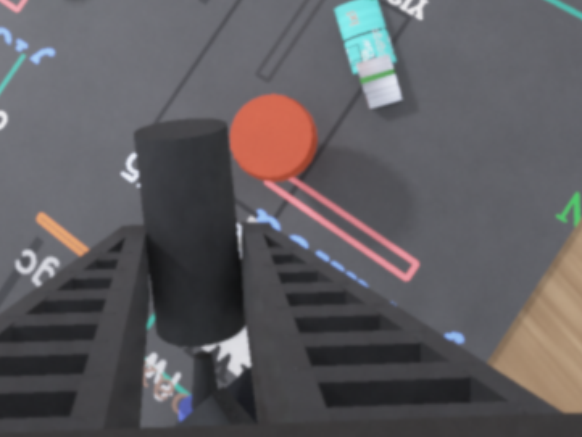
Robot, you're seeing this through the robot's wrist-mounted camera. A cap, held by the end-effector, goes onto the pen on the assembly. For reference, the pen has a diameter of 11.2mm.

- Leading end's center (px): (201, 326)
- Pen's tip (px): (203, 355)
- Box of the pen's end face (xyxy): [193, 350, 212, 359]
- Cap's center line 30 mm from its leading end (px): (184, 163)
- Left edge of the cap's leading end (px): (156, 331)
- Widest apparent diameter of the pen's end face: 18 px
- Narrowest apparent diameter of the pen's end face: 9 px
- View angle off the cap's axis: 65°
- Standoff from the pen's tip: 7 mm
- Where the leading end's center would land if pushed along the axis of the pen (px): (203, 365)
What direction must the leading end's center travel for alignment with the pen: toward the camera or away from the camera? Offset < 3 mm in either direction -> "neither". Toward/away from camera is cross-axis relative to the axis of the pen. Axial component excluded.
Away
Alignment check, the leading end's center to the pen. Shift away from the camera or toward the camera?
Away
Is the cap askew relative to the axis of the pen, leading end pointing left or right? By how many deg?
Right, 2°
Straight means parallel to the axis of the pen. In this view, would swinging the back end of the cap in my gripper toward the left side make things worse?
Yes
